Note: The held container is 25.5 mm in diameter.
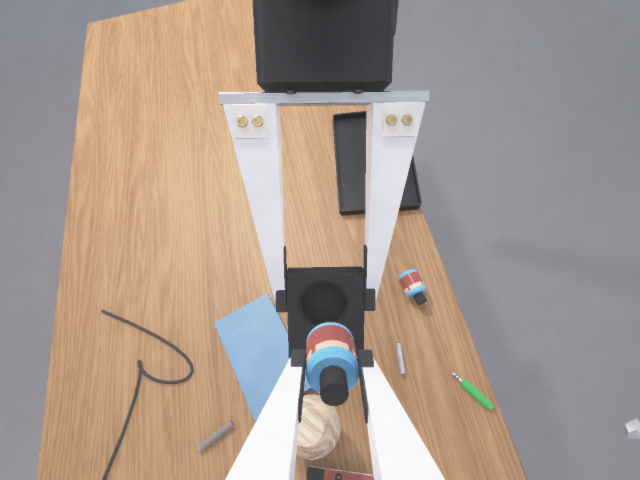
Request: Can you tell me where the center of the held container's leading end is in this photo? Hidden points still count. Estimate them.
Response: (329, 340)
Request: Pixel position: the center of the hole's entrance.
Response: (323, 305)
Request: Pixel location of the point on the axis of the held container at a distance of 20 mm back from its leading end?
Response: (331, 364)
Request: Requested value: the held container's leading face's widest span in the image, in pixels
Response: 39 px
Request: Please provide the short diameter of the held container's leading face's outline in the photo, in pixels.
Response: 34 px
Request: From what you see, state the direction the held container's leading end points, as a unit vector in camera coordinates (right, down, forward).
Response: [-0.02, -0.32, 0.95]
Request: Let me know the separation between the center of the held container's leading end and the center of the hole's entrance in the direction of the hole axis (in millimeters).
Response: 24.7 mm
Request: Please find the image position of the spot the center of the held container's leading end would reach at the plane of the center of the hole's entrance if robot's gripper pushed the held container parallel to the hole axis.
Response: (328, 323)
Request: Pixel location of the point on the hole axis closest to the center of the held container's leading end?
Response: (324, 321)
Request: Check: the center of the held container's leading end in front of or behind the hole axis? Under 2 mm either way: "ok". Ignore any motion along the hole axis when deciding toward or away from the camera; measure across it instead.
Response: behind
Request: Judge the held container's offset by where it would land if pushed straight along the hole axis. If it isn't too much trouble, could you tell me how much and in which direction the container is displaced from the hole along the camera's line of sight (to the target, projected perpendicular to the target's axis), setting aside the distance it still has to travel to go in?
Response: 11.5 mm away from the camera
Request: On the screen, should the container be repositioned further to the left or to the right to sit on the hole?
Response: It should be repositioned further to the left.
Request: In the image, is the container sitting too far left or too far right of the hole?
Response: Right
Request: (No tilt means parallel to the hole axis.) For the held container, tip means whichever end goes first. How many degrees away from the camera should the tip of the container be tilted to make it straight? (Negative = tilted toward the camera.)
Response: 9°
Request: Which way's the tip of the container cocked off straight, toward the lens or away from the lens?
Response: Toward
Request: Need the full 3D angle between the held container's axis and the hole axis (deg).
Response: 9°
